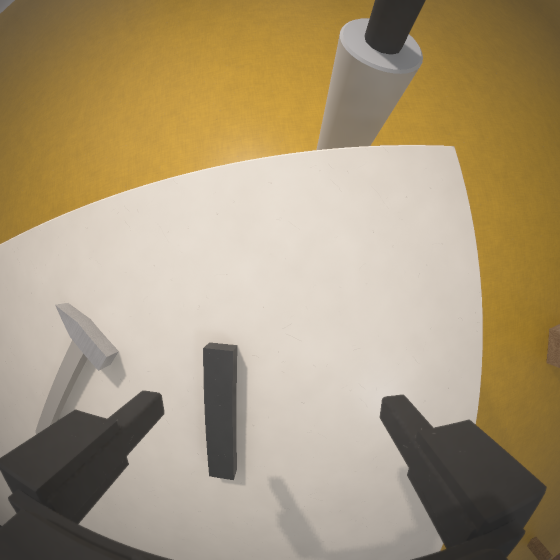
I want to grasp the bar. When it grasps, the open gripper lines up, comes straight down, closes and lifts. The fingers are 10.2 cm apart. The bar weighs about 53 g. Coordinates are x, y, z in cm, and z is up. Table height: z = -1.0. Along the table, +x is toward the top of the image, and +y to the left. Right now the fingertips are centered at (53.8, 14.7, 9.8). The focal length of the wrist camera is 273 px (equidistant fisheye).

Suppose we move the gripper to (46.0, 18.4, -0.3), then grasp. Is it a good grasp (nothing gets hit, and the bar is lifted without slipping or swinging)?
Yes

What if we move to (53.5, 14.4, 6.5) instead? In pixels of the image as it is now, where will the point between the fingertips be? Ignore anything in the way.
(279, 388)

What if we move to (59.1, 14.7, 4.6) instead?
(275, 288)
